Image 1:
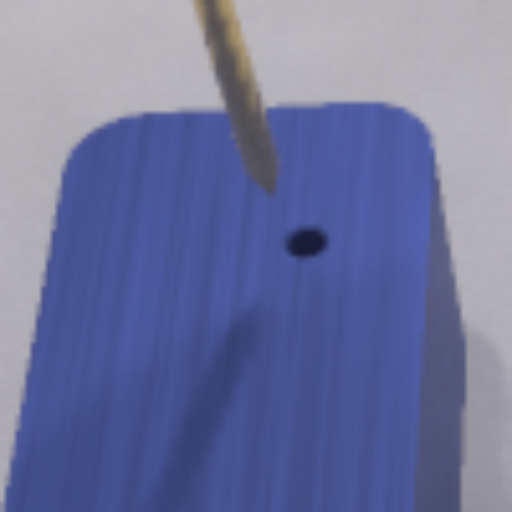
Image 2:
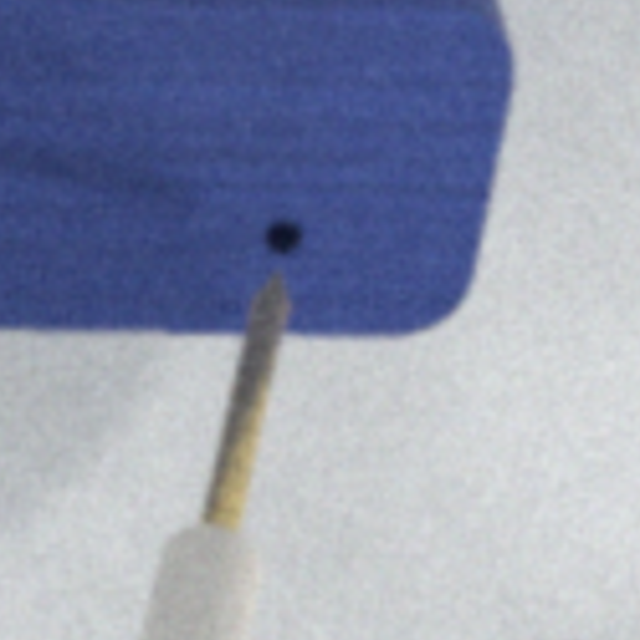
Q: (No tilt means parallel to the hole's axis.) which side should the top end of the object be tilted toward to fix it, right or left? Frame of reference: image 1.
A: right

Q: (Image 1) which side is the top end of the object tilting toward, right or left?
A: left

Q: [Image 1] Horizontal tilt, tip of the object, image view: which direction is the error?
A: Right

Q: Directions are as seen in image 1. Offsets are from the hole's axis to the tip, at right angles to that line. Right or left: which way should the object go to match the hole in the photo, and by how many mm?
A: Right, 2.3 mm

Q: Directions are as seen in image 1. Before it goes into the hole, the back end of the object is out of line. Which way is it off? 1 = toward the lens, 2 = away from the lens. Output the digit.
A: 1
